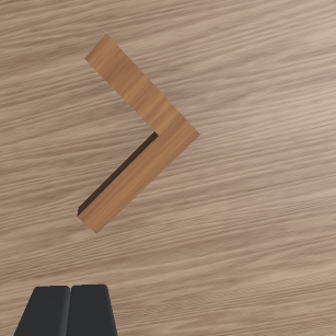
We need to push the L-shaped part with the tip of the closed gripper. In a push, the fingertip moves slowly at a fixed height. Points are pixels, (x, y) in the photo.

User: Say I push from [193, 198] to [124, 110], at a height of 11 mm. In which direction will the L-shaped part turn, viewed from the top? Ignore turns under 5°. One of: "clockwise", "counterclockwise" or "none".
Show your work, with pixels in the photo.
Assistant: In the photo, it goes mostly up.
The center of mass is at [134, 140].
The push's line passes right of the center of mass.
Pushing up, right of the center of mass, turns it counterclockwise.
Answer: counterclockwise
